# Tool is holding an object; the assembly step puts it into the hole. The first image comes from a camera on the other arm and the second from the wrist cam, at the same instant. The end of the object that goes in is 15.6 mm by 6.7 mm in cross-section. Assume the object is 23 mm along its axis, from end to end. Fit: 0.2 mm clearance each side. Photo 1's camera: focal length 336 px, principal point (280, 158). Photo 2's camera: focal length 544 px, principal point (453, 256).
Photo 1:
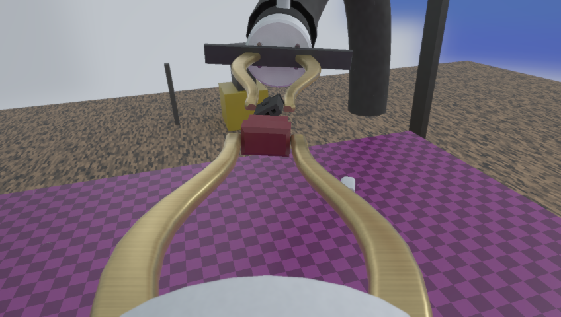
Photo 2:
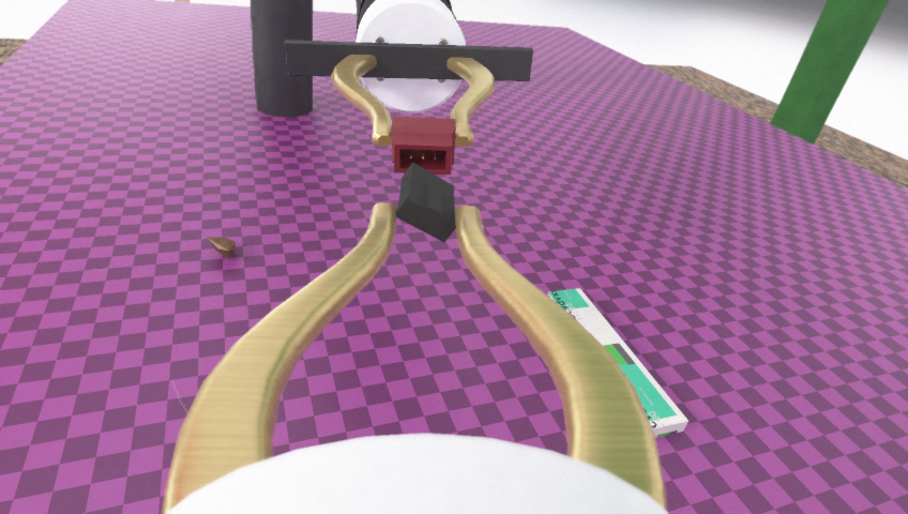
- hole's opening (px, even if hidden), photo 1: (268, 125)
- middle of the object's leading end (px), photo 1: (267, 114)
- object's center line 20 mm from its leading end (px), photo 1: (270, 105)
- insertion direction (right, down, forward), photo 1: [-0.04, 0.45, -0.89]
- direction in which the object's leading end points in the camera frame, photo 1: [-0.05, 0.40, -0.91]
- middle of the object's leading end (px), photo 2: (428, 181)
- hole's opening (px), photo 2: (422, 159)
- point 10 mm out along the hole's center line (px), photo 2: (422, 171)
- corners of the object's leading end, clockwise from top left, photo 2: (412, 161), (453, 185), (442, 200), (401, 177)
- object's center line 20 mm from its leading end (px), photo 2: (426, 214)
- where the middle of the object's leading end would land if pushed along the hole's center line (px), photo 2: (428, 159)
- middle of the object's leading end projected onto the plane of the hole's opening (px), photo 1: (265, 125)
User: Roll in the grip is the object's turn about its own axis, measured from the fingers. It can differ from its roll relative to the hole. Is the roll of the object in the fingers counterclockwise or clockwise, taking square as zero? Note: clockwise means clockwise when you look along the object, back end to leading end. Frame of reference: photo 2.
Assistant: clockwise
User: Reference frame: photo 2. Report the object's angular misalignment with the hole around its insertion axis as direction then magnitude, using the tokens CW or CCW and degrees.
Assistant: CW 30.5
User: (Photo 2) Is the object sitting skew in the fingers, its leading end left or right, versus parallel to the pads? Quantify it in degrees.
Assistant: right, 0.7°
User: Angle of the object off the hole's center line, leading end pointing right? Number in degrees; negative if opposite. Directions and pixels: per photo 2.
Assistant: +0.7
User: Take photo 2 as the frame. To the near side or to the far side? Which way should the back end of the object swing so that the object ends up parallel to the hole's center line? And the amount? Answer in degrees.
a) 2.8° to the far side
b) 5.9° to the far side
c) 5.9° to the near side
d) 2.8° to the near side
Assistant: d
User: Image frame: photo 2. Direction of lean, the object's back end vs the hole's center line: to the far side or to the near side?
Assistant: far side
